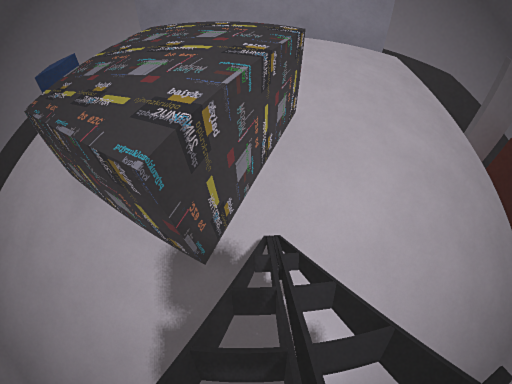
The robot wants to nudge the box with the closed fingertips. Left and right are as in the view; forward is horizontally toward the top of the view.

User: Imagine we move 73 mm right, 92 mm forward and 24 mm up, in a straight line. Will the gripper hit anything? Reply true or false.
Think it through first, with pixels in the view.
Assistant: Path of the gripper's tip: (271, 239) to (355, 117)
Height above the table: 13 mm to 37 mm
Nothing is in the way.
Answer: false

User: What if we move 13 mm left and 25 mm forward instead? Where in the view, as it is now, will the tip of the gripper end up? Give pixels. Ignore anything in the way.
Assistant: (250, 204)

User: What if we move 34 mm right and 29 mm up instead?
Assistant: (342, 216)

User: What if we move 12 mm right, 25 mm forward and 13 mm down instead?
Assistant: (286, 213)

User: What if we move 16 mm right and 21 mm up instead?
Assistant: (304, 224)
